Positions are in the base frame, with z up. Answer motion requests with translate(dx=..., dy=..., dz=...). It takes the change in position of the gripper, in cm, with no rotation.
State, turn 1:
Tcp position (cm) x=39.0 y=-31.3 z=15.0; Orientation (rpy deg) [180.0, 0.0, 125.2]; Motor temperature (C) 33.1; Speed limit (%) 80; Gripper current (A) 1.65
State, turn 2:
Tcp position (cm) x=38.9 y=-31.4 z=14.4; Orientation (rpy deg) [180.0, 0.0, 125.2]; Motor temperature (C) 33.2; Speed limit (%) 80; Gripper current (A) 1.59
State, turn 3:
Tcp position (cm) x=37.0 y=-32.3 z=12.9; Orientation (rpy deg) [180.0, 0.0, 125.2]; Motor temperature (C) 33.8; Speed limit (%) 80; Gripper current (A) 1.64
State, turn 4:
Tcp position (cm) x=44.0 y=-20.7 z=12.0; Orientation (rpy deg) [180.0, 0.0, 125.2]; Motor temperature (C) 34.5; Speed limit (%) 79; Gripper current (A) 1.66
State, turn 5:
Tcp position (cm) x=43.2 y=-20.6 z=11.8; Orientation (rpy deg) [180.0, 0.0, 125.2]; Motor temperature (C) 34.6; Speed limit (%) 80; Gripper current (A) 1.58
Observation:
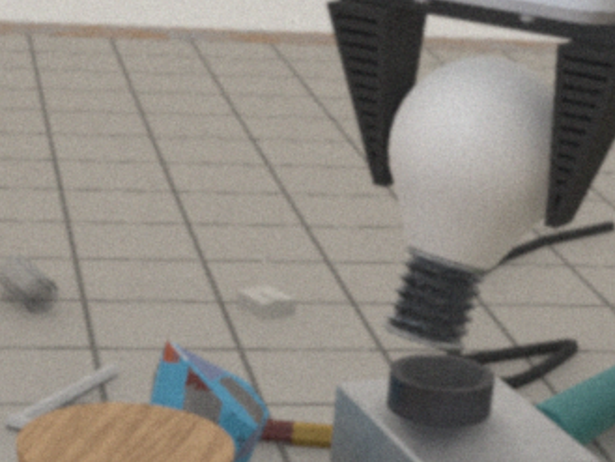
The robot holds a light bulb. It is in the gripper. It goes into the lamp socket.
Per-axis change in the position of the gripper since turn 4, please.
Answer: x=-0.8 y=0.1 z=-0.2
